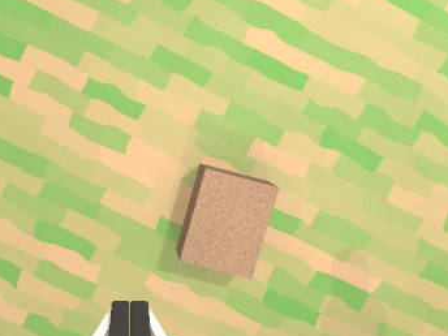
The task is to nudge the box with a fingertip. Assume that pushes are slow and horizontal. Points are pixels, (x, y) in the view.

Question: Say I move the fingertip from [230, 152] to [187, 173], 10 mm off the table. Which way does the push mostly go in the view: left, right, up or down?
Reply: left

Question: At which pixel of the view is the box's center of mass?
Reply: [225, 219]

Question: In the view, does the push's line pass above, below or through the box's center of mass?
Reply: Above it

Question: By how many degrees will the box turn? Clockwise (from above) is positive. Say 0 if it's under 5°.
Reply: -22
